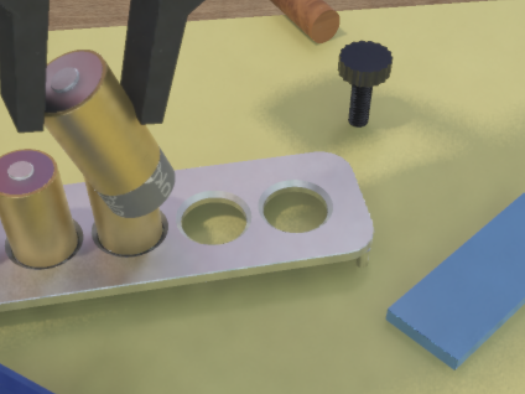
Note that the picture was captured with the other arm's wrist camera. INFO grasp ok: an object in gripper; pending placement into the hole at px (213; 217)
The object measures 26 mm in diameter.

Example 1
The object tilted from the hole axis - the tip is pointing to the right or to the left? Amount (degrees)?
Right, 19 degrees
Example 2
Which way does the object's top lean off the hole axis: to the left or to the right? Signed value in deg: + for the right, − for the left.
-19
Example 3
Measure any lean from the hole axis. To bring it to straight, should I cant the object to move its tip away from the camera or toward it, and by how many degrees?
Tip toward the camera, 5°
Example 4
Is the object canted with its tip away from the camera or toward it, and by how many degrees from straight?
Tip away from the camera, 5°
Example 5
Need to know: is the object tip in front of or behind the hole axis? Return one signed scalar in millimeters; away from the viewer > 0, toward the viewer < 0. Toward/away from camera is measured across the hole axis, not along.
-23.4
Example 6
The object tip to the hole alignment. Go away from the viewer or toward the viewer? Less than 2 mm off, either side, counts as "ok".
Away
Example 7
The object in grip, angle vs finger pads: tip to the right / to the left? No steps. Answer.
Right
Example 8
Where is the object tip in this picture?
(141, 187)
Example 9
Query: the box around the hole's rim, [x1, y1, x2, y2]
[180, 193, 246, 241]
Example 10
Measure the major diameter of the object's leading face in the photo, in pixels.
75 px
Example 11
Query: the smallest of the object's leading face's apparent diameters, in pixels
53 px
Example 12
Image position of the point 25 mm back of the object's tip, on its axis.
(106, 139)
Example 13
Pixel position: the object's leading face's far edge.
(137, 160)
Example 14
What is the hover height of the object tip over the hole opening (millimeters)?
41.1 mm
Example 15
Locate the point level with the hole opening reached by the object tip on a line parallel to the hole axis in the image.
(154, 266)
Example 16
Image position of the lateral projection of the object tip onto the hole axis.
(207, 136)
